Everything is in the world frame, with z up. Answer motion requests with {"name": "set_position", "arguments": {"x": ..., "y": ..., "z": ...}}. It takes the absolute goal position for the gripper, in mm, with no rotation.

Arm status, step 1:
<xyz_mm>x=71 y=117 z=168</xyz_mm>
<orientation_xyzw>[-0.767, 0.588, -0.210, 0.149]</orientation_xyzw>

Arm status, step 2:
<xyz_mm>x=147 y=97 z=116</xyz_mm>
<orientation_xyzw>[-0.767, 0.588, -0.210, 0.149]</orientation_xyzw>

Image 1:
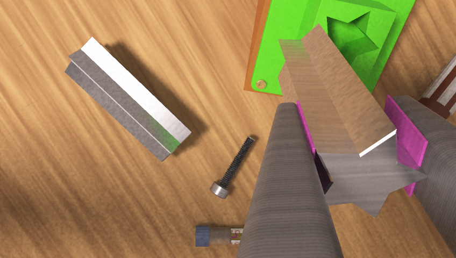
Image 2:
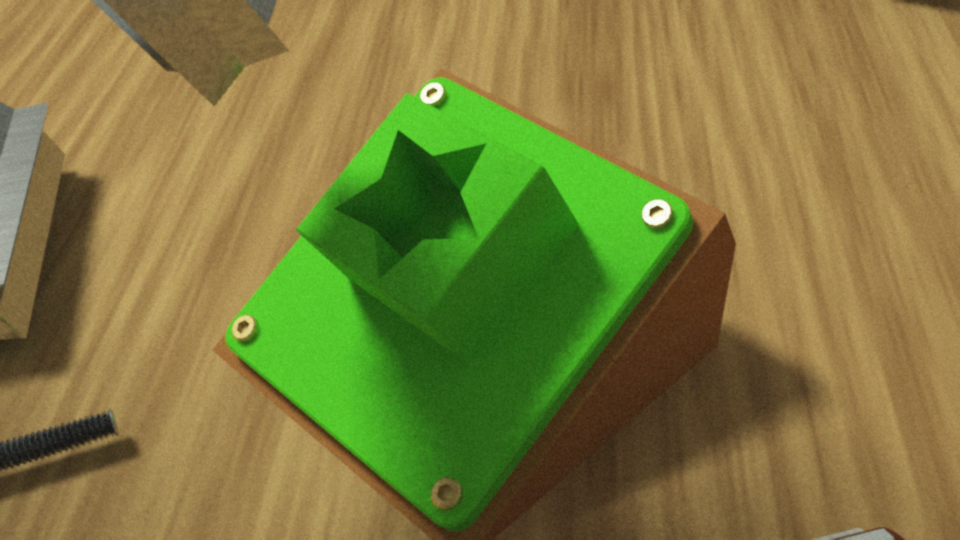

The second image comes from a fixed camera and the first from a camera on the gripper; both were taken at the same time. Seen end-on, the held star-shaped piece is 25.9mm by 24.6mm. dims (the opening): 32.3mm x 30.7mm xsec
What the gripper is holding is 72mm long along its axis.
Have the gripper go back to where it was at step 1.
{"name": "set_position", "arguments": {"x": 71, "y": 117, "z": 168}}
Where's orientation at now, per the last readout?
[-0.767, 0.588, -0.210, 0.149]
